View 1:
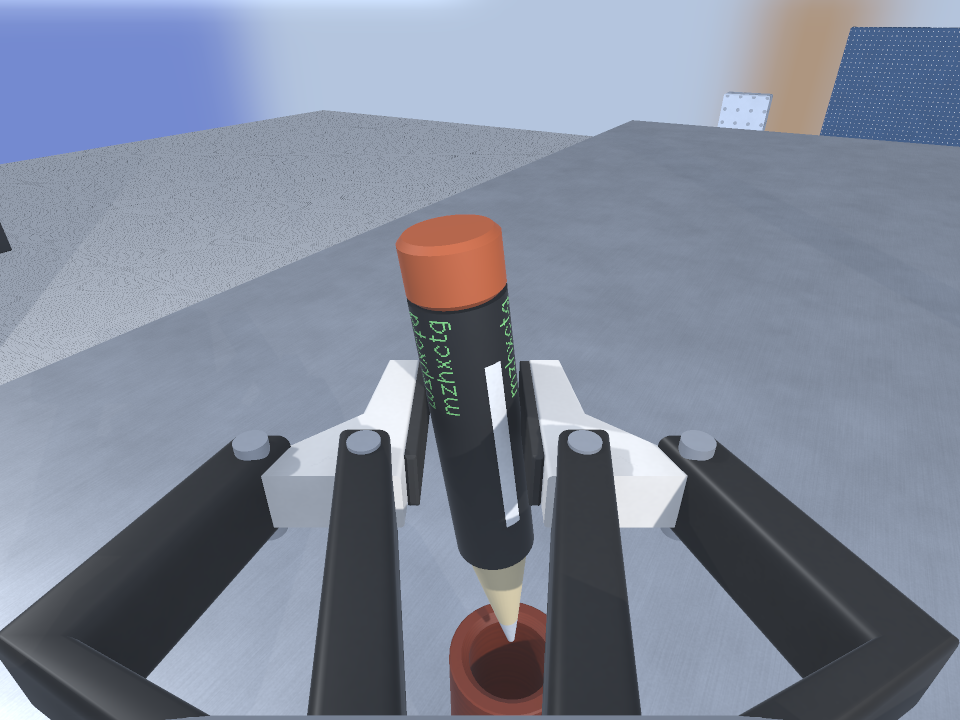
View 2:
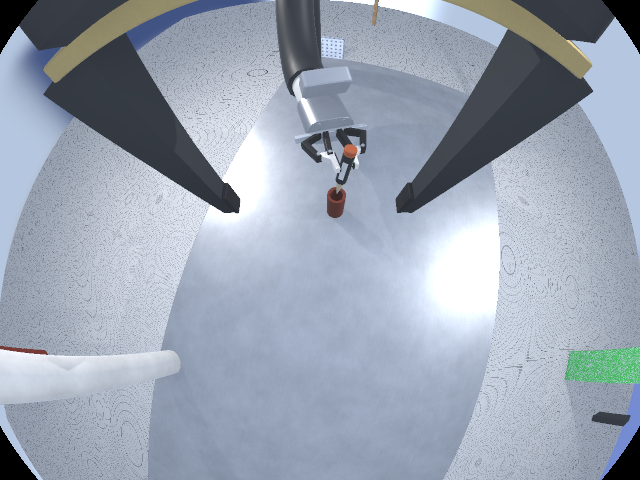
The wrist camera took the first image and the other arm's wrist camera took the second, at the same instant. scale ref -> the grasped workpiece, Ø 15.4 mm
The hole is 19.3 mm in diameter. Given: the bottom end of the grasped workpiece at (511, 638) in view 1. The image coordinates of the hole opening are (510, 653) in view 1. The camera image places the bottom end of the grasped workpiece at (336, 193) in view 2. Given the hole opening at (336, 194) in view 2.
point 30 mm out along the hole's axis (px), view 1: (514, 566)
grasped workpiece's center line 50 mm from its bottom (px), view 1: (485, 475)
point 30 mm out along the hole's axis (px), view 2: (337, 183)
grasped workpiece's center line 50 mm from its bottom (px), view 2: (343, 172)
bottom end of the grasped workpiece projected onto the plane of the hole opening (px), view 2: (336, 194)
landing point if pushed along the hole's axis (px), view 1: (510, 652)

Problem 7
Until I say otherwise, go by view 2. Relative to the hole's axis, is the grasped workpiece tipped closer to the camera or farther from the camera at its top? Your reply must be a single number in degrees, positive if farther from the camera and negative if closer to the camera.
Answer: 2.9

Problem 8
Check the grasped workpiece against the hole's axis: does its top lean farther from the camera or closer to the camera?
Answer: farther

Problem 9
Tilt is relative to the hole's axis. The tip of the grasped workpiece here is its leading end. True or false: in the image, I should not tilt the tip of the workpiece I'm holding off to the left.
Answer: True

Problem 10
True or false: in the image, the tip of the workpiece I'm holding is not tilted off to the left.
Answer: False

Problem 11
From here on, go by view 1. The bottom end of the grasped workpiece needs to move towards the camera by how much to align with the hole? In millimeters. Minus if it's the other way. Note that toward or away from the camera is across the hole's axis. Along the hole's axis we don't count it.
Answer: 0

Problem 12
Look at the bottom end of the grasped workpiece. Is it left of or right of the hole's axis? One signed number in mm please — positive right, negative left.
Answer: 0
